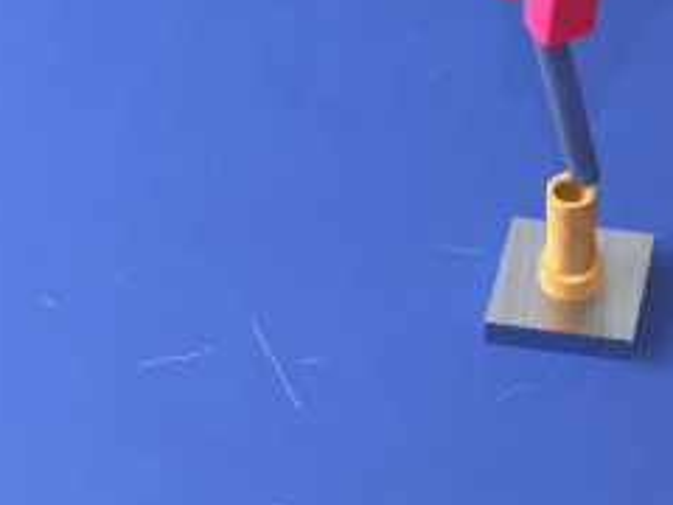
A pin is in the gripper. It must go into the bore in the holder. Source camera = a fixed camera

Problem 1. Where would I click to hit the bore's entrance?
(571, 189)
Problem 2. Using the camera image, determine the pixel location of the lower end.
(585, 176)
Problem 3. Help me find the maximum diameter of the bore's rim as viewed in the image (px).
33
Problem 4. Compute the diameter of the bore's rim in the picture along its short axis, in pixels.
23
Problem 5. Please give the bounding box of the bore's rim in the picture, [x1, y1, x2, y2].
[554, 178, 587, 201]
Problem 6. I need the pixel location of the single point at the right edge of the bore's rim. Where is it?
(587, 189)
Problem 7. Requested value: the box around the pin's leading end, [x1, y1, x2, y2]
[570, 165, 600, 188]
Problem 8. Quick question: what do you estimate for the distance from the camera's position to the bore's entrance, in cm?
56.6 cm
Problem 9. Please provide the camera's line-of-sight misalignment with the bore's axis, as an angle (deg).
45
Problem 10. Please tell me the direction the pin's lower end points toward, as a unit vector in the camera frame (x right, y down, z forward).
[0.18, 0.69, 0.71]
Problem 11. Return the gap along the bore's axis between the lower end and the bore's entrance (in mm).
2
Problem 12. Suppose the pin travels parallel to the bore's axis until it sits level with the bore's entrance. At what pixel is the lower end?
(585, 183)
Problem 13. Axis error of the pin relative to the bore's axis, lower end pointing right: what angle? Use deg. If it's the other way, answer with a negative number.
10
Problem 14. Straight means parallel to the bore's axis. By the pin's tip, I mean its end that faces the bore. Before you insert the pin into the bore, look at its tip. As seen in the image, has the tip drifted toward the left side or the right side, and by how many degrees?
The right side, 10 degrees
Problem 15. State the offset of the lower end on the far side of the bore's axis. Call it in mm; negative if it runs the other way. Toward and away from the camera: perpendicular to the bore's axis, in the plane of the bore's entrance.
2
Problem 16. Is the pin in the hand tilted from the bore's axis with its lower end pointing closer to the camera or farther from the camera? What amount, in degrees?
1° farther
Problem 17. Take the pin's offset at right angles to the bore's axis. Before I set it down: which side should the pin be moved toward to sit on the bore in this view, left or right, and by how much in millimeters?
Left, 3 millimeters
